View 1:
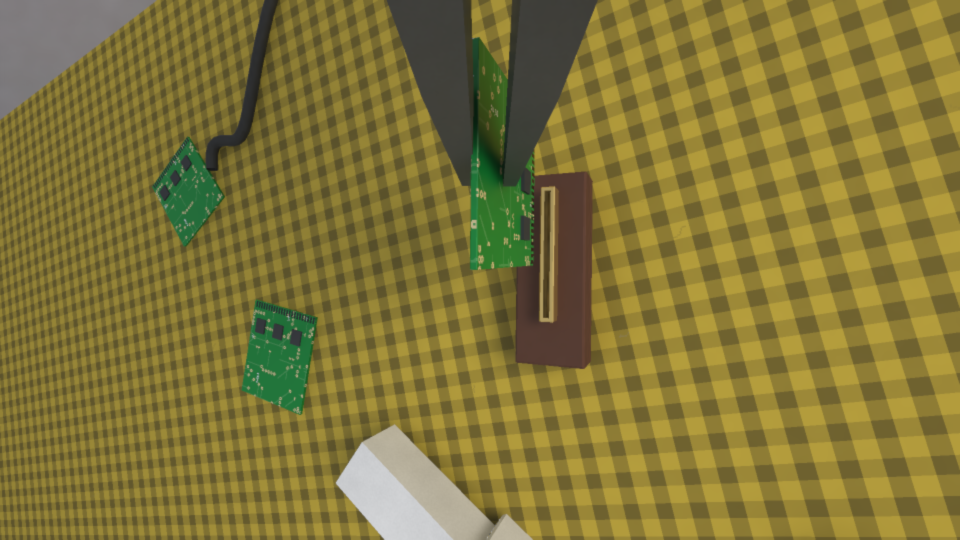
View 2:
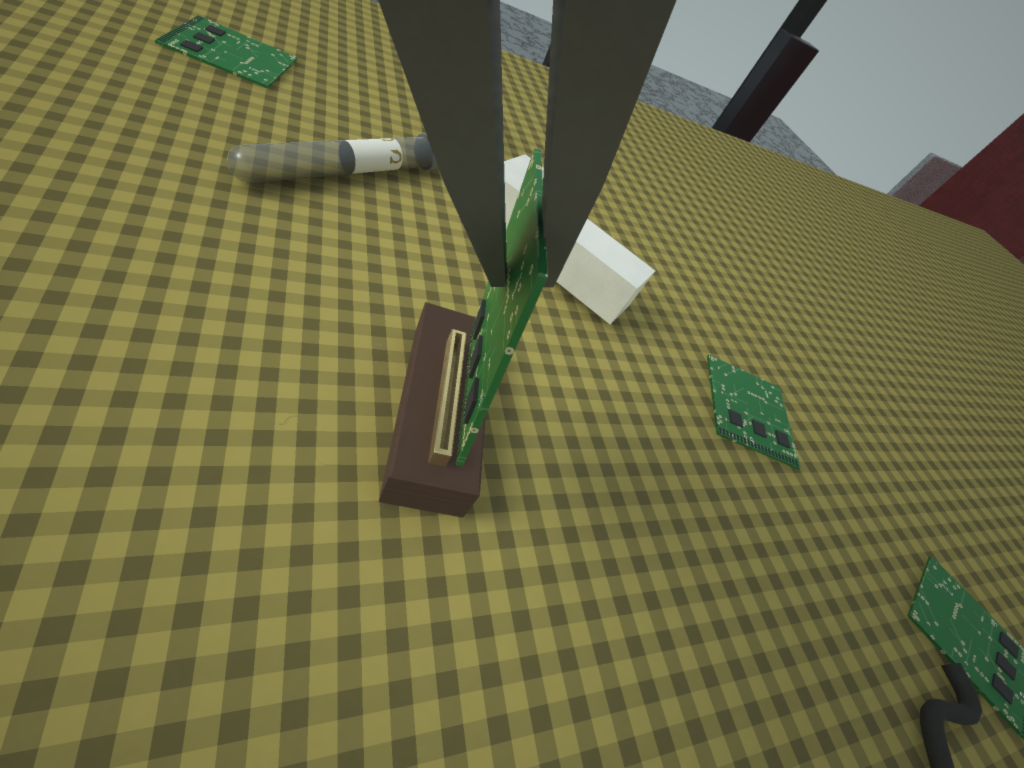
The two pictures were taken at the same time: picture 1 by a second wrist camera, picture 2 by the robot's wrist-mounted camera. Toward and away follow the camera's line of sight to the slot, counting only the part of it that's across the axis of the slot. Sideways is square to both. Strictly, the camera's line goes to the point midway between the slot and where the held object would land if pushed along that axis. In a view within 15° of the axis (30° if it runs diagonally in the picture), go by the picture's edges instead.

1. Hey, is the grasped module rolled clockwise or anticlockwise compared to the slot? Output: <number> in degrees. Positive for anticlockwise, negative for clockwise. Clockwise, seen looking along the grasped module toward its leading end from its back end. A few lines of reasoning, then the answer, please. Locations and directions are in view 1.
Across its leading end, its midline runs from [530, 263] to [532, 122]
Matched to the slot, that would run from [531, 263] to [531, 122]
So it's rolled about 1° clockwise
Final answer: -1
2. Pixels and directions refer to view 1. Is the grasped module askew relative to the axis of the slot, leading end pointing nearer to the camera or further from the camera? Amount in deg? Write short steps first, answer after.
If it were straight, the grasped module would be seen about 20° from end-on
It's seen about 15° from end-on
Its back end leans 20 - 15 = 5° nearer to the camera, so its leading end points further from the camera
Final answer: further, 5°
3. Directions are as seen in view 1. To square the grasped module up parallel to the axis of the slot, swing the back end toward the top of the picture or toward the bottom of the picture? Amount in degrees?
up, 1°
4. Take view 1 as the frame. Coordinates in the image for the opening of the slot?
[546, 254]
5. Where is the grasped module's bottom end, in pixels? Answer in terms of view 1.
[531, 193]
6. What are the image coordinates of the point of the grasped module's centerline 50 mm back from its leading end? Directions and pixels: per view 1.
[482, 160]
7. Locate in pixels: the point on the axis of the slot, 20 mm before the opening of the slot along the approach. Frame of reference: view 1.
[532, 250]
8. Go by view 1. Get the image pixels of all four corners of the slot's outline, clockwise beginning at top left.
[544, 190], [550, 190], [549, 318], [542, 317]
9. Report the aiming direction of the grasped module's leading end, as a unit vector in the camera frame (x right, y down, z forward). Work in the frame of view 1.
[0.33, -0.03, 0.94]
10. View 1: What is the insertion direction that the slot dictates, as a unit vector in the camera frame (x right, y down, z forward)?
[0.39, 0.03, 0.92]
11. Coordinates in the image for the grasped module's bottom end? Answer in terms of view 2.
[467, 390]
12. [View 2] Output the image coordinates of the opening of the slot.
[452, 385]
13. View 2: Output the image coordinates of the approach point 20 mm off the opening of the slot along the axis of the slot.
[471, 345]
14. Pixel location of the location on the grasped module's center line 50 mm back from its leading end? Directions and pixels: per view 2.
[530, 225]
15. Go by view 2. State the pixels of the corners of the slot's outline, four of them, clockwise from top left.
[455, 332], [462, 334], [447, 450], [439, 448]
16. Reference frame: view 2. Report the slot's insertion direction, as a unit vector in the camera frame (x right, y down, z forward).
[-0.37, 0.59, 0.72]
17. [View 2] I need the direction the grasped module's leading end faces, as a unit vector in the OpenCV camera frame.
[-0.31, 0.64, 0.70]
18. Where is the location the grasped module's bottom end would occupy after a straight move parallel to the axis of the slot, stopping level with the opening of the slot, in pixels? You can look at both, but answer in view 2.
[444, 433]
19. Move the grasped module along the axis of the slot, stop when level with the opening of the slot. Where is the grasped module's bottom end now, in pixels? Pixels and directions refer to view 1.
[548, 204]
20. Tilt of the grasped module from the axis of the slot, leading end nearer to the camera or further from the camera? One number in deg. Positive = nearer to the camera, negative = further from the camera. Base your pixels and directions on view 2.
2
